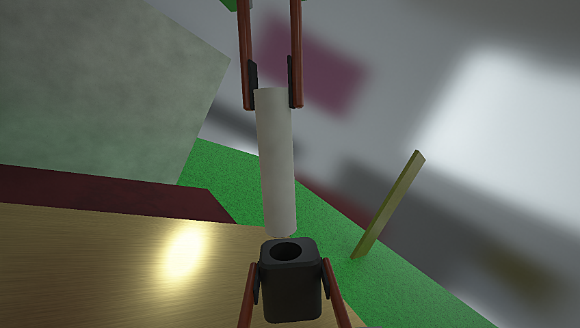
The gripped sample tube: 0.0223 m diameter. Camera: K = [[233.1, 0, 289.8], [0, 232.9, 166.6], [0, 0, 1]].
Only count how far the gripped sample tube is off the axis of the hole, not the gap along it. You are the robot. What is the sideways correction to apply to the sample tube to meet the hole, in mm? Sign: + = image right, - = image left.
+2.4 mm

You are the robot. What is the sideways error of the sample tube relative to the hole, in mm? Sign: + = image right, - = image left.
-2.4 mm
